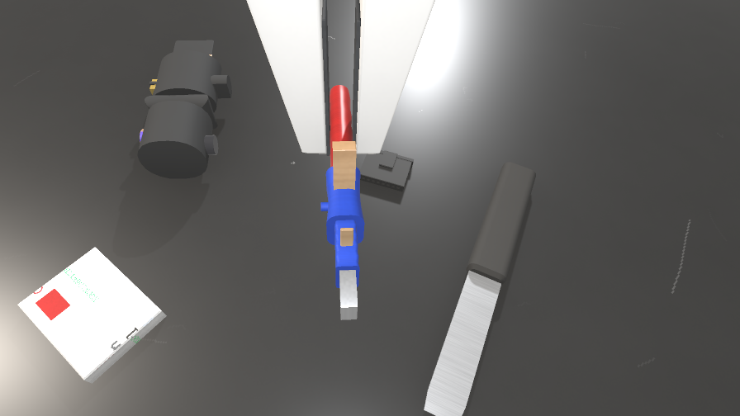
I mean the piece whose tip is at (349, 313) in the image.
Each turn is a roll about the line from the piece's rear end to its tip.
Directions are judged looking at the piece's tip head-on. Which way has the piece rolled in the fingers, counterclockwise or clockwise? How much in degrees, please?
0 degrees
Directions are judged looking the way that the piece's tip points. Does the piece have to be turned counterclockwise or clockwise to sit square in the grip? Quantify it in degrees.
0 degrees
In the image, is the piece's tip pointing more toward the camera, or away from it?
toward
